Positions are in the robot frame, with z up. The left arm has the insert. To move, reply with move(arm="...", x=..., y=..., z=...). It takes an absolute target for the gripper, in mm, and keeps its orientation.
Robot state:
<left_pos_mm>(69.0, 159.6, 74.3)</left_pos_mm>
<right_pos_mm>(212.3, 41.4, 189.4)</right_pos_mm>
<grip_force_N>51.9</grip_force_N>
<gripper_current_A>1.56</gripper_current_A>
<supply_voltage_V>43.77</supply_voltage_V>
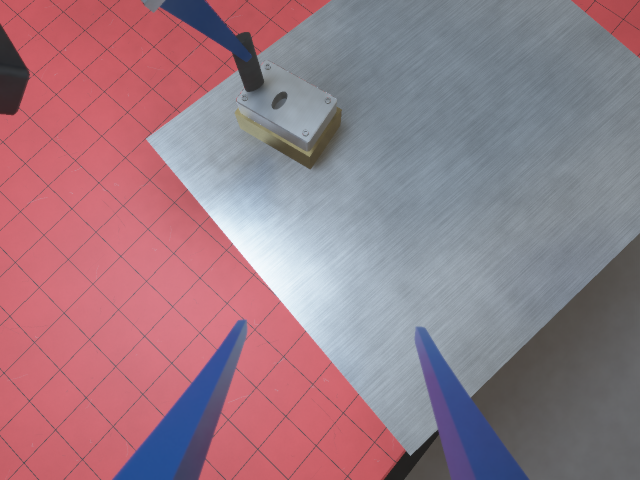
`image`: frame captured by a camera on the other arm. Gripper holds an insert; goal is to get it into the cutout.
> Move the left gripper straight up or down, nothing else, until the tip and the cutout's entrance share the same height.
move(arm="left", x=69.0, y=159.6, z=72.2)
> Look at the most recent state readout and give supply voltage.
43.77 V
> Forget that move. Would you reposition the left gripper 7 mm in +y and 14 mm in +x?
move(arm="left", x=83.0, y=166.6, z=74.3)
